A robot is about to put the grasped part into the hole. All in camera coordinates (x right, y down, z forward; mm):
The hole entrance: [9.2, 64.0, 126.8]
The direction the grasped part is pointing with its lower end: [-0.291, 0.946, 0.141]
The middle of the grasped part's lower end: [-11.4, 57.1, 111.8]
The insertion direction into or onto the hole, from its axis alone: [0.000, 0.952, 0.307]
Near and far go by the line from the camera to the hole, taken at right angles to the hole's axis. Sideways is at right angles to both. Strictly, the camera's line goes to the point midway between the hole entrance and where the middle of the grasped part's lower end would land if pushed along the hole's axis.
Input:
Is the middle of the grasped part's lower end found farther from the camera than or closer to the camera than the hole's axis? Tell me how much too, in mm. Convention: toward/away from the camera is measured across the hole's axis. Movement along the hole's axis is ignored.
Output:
closer, 11.9 mm

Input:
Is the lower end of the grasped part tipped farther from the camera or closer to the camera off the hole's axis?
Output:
closer

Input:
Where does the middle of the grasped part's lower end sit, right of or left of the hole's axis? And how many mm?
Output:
left, 20.7 mm

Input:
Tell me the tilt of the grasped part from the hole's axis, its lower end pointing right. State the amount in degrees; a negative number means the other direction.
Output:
-17
